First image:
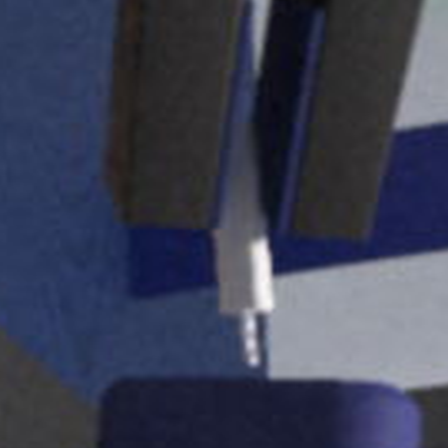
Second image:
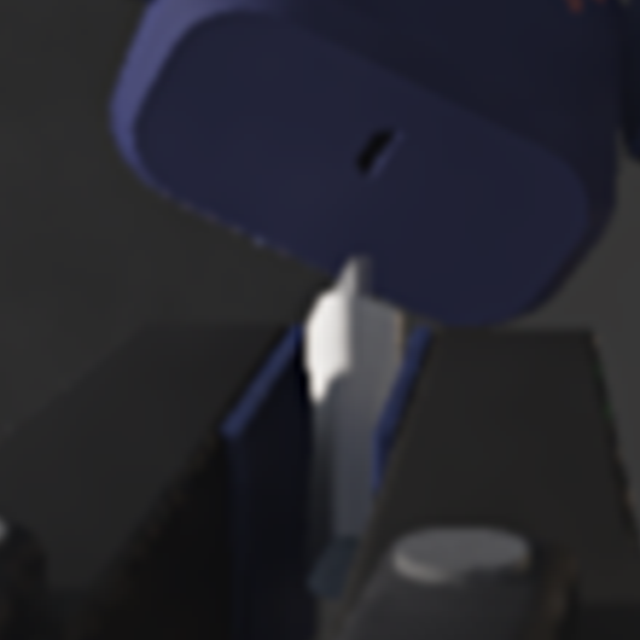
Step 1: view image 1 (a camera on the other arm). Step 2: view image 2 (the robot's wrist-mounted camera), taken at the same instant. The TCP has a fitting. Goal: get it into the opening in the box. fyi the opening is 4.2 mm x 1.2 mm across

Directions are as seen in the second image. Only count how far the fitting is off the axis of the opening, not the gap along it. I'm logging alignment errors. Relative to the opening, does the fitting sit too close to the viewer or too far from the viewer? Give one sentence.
It sits too far from the viewer.
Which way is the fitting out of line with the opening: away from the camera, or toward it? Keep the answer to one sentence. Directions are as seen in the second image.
It is out of line away from the camera.
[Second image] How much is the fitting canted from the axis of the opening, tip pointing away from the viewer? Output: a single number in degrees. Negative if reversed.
4.5
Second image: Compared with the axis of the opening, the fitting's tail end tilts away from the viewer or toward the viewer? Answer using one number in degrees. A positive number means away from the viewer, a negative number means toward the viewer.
-4.5
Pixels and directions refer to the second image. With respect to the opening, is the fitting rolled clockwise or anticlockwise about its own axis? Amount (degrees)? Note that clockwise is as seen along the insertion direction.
Unclear from this view: somewhere between 19.0° clockwise and 10.0° anticlockwise. I'd look again from closer, or from another side.
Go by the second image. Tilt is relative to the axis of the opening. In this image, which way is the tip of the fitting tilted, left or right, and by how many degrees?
Left, 8.2 degrees
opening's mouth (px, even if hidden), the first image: (255, 383)
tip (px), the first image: (251, 364)
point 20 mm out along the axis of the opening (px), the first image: (265, 201)
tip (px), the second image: (351, 275)
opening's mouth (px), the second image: (374, 151)
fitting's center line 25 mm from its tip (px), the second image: (358, 536)
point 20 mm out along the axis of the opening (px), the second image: (330, 355)
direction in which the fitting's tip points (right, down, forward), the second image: [-0.10, -0.62, 0.78]
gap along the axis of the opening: 3.0 mm
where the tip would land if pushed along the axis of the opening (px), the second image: (357, 247)
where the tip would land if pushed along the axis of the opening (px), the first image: (250, 390)
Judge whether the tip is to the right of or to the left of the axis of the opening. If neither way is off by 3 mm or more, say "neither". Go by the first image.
neither
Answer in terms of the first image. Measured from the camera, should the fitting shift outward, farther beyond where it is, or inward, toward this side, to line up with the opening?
Inward
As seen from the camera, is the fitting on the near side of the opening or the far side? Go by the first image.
far
